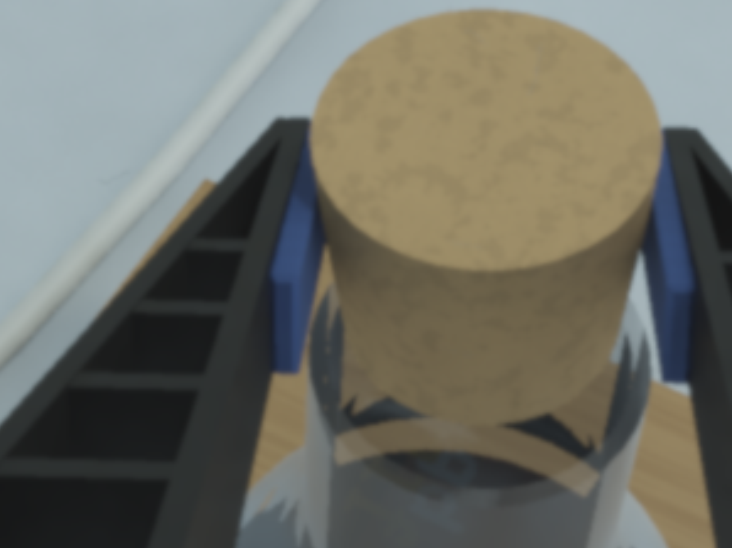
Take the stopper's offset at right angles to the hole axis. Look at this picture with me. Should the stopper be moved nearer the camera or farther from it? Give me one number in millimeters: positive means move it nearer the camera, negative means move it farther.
+1.0 mm
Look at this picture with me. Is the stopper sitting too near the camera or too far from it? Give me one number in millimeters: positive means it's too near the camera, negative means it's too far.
-1.0 mm
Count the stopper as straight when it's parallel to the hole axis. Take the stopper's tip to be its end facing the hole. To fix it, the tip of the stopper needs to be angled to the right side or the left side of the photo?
It needs to be angled to the left side.
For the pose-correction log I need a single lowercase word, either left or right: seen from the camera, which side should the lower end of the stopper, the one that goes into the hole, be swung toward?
left
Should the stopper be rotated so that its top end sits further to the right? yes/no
yes
